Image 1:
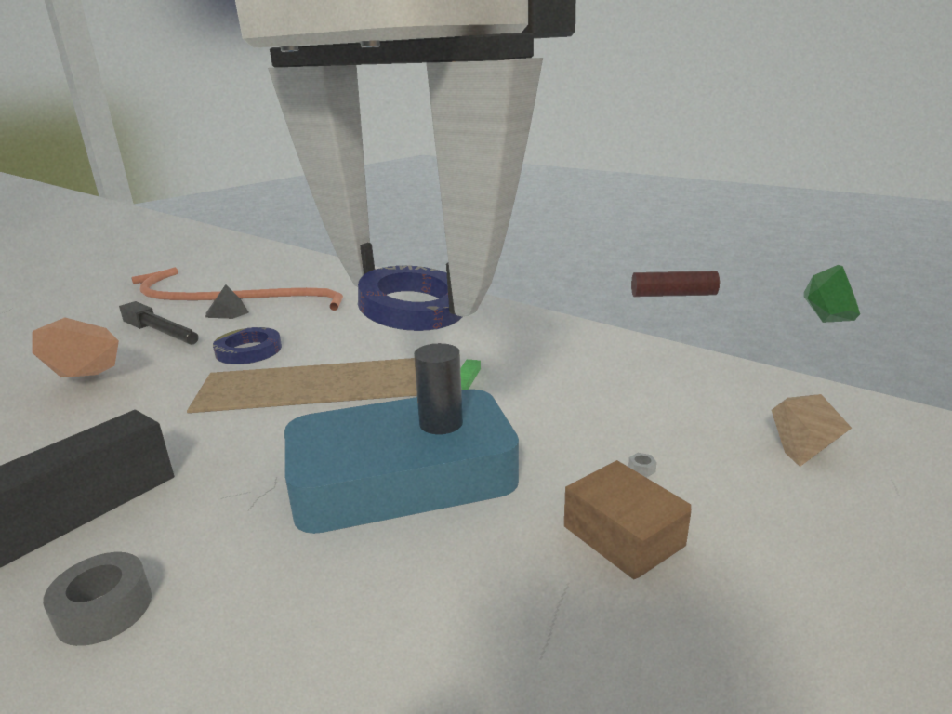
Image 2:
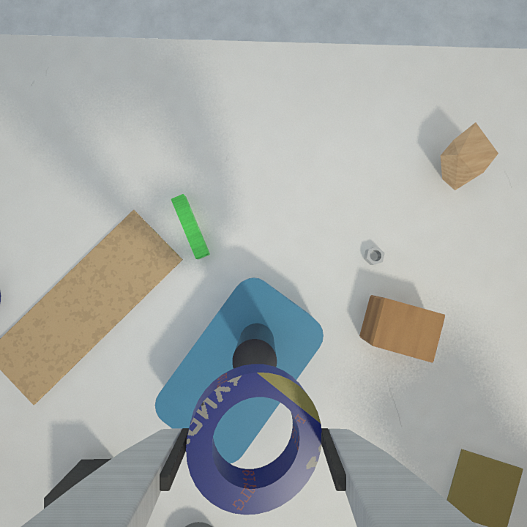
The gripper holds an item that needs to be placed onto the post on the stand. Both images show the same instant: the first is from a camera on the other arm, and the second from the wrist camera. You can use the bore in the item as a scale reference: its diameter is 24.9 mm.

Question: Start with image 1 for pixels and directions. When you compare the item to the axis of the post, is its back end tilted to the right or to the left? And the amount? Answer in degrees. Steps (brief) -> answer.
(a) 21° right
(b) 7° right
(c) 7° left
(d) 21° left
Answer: Leading end at [412, 305]
10 mm back along its center line: [413, 280]
If it were straight, that would be at [410, 279]
The difference has a component of 3.6 px to the right
At about 2.85 px/mm, that's 3.6 / 2.85 = 1.3 mm
Its back end leans asin(1.3 / 10) = 7° that way, so its leading end points to the left
Final answer: b

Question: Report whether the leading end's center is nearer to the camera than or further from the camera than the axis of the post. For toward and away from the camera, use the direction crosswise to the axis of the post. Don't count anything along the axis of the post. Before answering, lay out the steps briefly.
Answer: Image 1: leading end at [412, 305], post at [436, 352]
Image 2: leading end at [253, 426], post at [254, 361]
Let g be the gap along the axis, d the offset away from image 1's camera, and s the offset to the right in image 1
s ≈ -8.1 mm
In image 1 it looks 17.3 mm out along the axis: 0.91 g + 0.42 d + 0.01 s = 17.3
In image 2 it looks 1.8 mm across the axis (right is positive): -0.77 d + 0.64 s = 1.8
Solving: g = 23.3 mm, d = -9.1 mm
Final answer: Nearer

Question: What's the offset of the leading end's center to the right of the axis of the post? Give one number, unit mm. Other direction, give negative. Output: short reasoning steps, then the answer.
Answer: Leading end at [412, 305], post at [436, 352]
Gap along the axis ≈ 23.2 mm
Pushed straight on, it lands at [416, 364]
Its miss has a component of 21.2 px to the left
Scale that way ≈ 2.62 px/mm
Offset = 21.2 / 2.62 = 8.1 mm
Final answer: -8.1

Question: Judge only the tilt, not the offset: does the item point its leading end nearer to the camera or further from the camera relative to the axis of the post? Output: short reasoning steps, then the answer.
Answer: Leading end at [412, 305]
10 mm back along its center line: [413, 280]
If it were straight, that would be at [410, 279]
The difference has a component of 0.9 px nearer to the camera
At about 0.88 px/mm, that's 0.9 / 0.88 = 1.0 mm
Its back end leans asin(1.0 / 10) = 6° that way, so its leading end points further from the camera
Final answer: Further
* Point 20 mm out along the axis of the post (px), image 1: [434, 304]
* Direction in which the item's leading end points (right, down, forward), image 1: [-0.11, 0.86, 0.50]
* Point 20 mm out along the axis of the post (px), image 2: [252, 382]
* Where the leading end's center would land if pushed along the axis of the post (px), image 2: [255, 392]

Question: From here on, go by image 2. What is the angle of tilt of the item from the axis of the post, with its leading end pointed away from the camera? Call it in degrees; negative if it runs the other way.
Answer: 2

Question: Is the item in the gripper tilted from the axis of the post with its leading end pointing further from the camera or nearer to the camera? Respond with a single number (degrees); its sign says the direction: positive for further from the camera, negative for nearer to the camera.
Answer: 2
